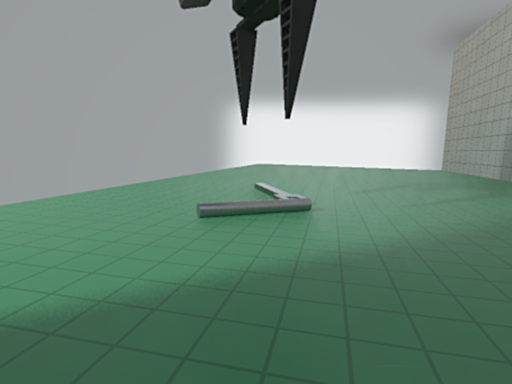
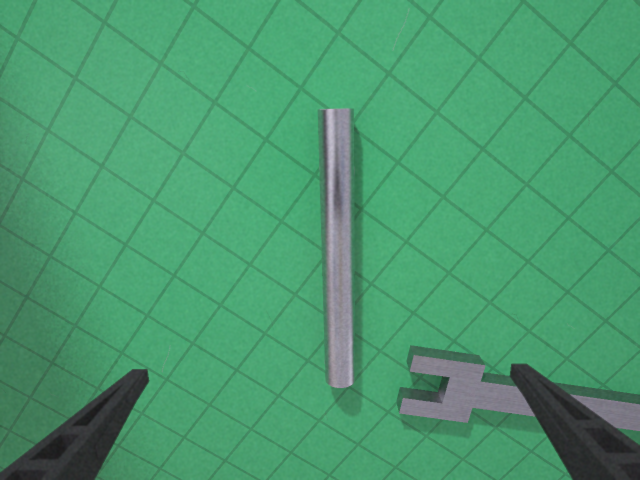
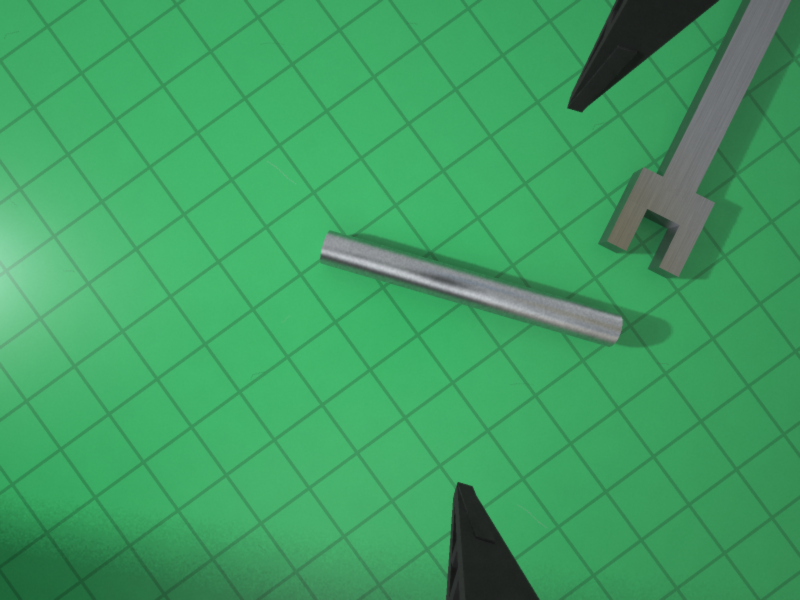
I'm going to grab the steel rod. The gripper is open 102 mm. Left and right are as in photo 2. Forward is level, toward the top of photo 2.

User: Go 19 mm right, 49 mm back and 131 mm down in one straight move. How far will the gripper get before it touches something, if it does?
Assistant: About 111 mm
